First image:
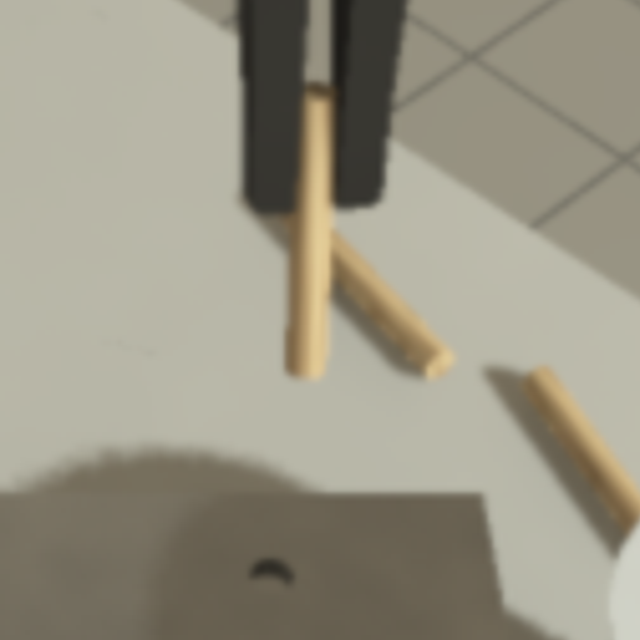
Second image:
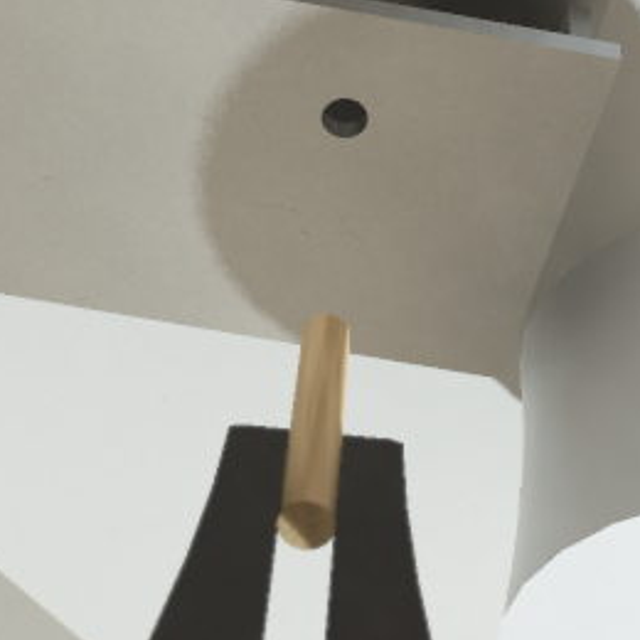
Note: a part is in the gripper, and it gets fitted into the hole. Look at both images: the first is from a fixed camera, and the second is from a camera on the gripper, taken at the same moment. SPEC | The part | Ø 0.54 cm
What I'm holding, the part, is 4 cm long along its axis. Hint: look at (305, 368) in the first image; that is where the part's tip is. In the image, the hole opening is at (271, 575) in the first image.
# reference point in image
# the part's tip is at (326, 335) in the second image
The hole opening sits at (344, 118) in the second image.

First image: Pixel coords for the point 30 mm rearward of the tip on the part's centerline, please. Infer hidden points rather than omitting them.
(312, 161)
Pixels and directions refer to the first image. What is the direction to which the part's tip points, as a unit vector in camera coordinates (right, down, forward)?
[-0.03, 0.94, 0.33]
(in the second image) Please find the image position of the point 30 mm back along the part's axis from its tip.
(312, 471)
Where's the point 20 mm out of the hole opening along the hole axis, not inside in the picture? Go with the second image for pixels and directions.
(336, 216)
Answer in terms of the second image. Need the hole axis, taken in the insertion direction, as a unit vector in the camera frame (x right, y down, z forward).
[0.10, -0.77, 0.63]
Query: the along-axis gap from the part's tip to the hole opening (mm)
40 mm
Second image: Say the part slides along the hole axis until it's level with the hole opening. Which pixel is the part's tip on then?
(344, 123)
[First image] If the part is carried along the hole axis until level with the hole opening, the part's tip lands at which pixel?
(272, 580)
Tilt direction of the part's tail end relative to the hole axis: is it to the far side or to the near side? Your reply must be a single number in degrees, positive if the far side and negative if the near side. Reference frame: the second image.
-16
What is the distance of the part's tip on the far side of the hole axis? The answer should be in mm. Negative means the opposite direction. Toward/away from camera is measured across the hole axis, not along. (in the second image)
+1
